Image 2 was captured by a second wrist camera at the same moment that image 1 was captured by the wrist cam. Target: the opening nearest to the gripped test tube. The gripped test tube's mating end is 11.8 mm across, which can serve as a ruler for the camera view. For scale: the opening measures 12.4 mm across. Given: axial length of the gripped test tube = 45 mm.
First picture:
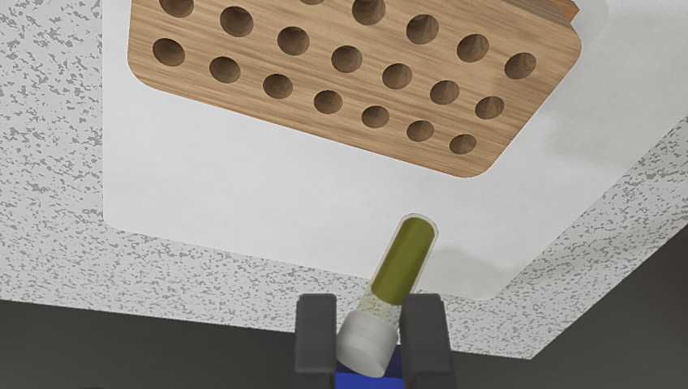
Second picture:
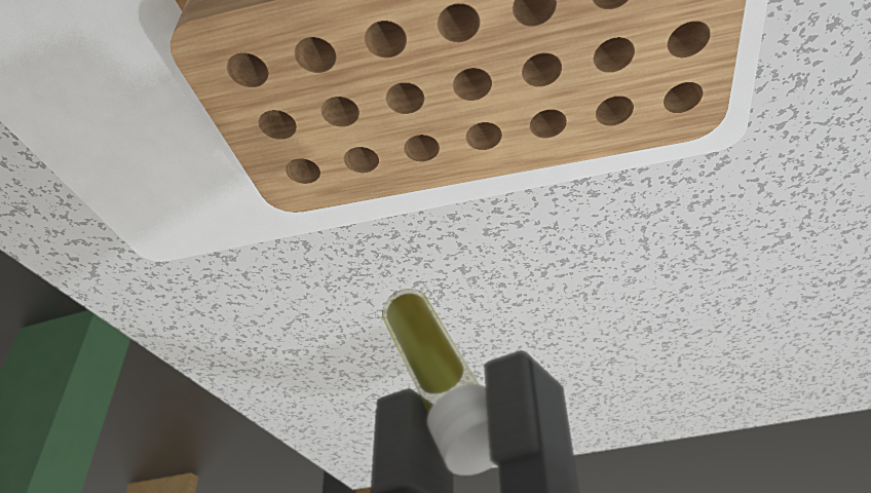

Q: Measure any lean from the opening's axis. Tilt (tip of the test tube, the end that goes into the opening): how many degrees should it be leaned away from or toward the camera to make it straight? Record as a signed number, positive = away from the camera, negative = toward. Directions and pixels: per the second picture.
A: -18°

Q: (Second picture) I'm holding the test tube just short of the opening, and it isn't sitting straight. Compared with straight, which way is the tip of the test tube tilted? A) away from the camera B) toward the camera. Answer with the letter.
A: A

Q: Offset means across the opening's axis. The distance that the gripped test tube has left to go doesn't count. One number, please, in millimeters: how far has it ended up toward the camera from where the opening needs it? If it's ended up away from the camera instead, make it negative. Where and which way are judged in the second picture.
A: -0.8 mm

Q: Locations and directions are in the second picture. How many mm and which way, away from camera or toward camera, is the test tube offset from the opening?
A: 0.8 mm away from the camera.

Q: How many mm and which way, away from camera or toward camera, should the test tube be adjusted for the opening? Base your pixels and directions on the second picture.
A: 0.8 mm toward the camera.

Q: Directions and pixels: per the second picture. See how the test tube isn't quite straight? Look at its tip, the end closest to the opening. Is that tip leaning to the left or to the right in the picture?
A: Left

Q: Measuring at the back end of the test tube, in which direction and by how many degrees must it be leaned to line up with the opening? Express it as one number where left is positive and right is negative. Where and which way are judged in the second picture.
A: +19°

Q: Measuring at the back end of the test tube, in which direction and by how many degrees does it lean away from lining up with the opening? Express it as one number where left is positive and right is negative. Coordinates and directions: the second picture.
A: -19°
